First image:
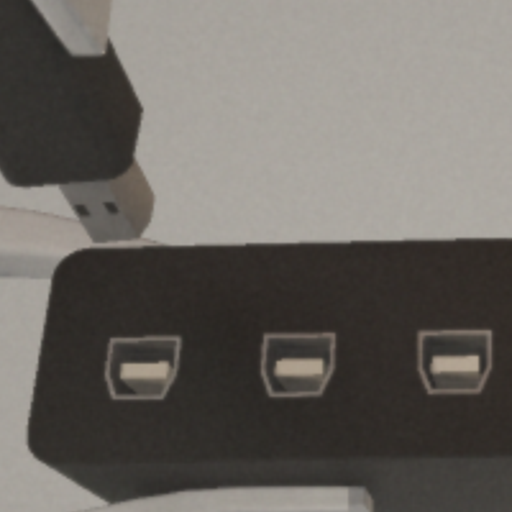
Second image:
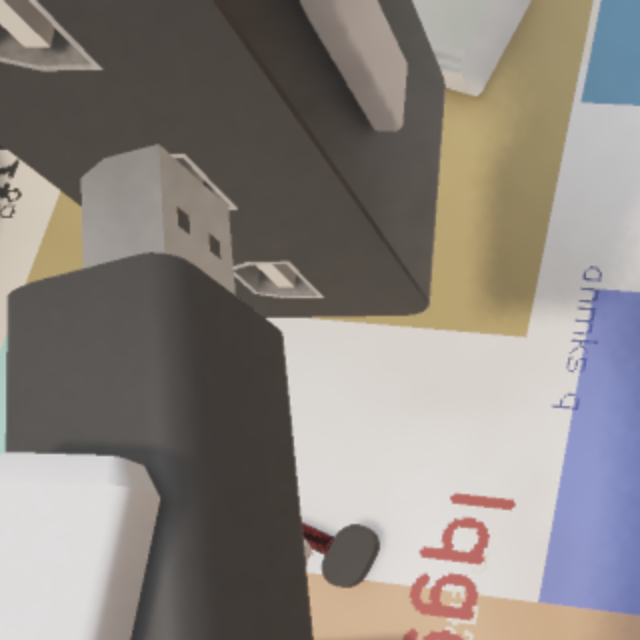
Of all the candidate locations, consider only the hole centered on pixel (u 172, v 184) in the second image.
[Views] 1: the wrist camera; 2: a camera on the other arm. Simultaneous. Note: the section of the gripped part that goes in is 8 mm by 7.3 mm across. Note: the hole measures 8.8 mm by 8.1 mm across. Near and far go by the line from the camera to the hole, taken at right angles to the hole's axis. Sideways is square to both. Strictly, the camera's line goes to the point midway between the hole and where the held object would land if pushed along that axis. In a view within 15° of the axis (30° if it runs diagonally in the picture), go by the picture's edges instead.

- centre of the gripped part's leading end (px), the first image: (121, 221)
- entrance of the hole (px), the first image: (297, 364)
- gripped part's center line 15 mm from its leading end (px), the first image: (65, 125)
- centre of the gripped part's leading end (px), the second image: (152, 186)
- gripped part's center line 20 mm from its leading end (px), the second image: (163, 407)
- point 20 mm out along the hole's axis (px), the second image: (143, 348)
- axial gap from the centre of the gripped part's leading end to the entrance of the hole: 14.7 mm
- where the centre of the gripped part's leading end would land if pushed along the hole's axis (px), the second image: (179, 39)
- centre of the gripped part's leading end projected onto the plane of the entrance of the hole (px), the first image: (166, 279)
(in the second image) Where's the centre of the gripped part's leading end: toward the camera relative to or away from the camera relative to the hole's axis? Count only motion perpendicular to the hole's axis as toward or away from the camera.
toward
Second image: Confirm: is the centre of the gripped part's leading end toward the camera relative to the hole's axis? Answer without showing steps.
yes
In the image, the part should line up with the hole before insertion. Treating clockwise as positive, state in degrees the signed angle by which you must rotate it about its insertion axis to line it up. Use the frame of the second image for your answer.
+4°
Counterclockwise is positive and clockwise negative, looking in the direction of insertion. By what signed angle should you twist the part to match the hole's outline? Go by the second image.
-4°
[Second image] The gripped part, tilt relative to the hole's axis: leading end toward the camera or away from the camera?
away
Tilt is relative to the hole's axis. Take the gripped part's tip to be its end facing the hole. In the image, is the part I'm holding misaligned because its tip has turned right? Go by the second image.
No
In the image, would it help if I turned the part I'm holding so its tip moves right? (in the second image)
Yes
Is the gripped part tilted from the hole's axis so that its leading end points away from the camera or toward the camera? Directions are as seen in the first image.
toward
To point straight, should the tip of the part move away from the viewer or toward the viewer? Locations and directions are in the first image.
away
